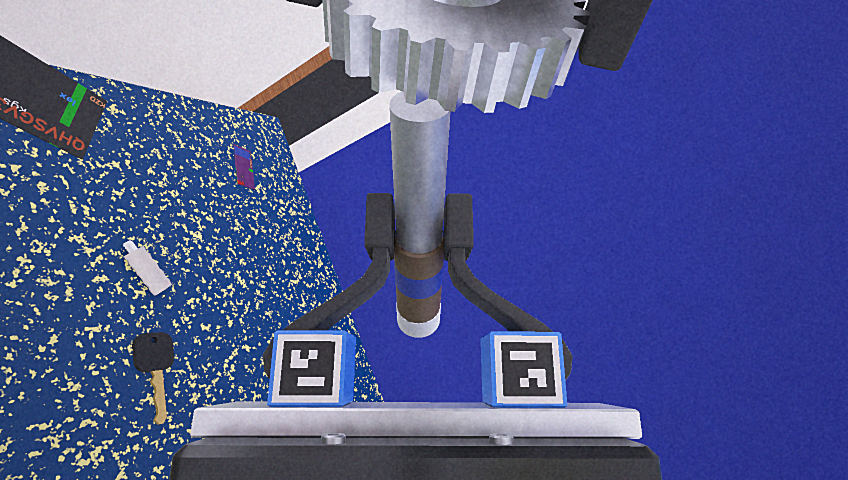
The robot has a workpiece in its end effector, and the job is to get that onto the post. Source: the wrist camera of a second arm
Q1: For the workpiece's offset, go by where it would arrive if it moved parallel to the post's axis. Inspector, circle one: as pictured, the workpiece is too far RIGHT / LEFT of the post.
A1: Right
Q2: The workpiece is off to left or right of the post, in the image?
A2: Right
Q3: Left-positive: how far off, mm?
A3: -5 mm
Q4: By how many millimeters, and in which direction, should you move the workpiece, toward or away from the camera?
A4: 1 mm away from the camera
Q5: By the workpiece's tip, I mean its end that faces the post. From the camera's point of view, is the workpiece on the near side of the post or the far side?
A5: The near side.
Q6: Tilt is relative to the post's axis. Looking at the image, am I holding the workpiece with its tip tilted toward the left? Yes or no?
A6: Yes
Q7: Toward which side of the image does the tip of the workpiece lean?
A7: Left
